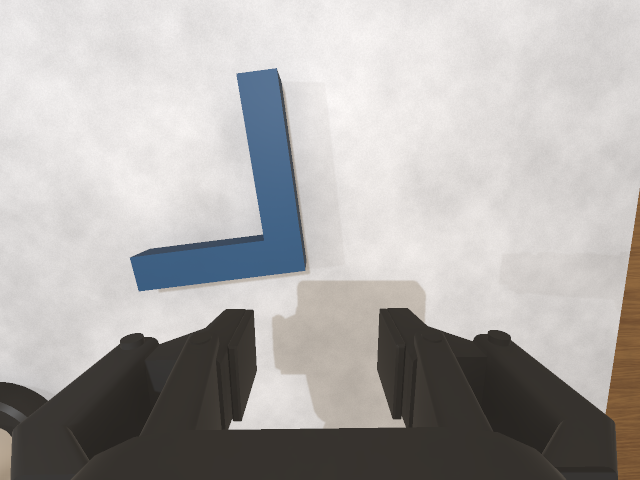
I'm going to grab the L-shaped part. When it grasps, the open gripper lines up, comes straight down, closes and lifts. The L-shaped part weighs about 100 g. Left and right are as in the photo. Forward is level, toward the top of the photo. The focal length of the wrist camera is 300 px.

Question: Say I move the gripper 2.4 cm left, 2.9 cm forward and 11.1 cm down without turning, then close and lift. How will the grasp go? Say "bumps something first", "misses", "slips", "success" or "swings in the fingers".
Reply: success

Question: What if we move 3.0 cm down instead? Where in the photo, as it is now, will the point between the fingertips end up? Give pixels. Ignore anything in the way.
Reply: (316, 299)

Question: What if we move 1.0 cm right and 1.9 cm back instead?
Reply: (350, 393)
